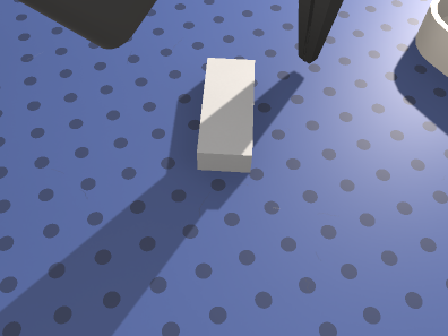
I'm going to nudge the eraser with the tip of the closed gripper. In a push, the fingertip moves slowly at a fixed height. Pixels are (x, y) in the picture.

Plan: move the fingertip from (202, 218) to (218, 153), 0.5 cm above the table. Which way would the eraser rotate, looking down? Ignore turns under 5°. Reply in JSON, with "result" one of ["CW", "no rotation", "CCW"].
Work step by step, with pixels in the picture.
In the picture, it goes mostly up.
The center of mass is at (227, 112).
The push's line passes through the center of mass.
Pushing up, through the center of mass, slides it with almost no turn.
Answer: {"result": "no rotation"}
